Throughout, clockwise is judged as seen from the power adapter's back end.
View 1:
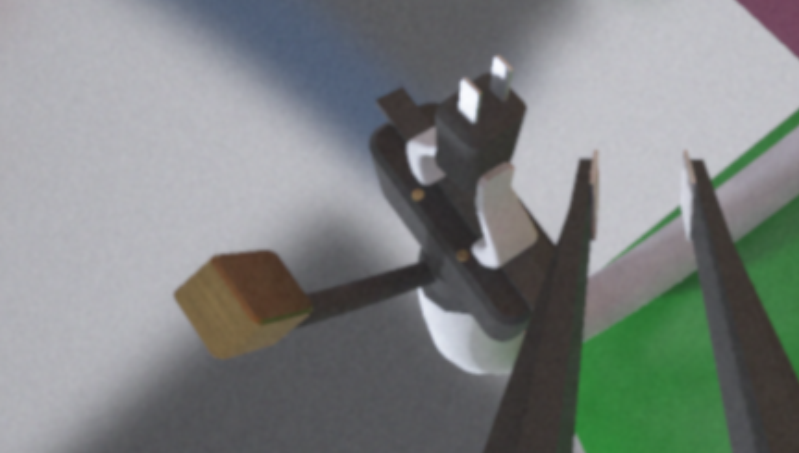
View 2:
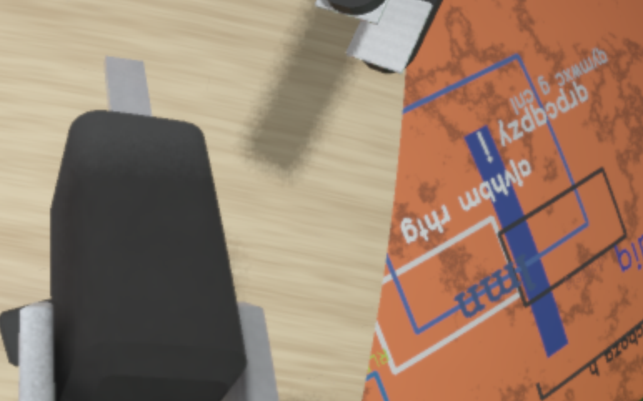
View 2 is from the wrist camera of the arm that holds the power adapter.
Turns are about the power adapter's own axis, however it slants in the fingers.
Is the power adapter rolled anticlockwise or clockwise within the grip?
clockwise
